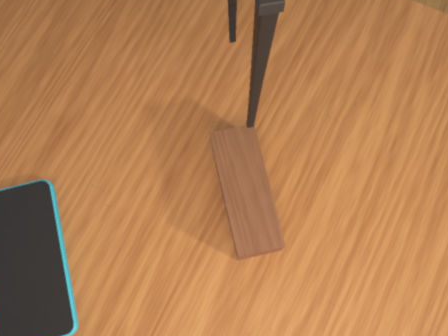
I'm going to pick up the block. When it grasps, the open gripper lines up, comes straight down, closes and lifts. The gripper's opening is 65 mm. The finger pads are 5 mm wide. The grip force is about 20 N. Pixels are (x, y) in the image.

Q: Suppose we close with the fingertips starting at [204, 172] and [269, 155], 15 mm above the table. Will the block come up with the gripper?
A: Yes
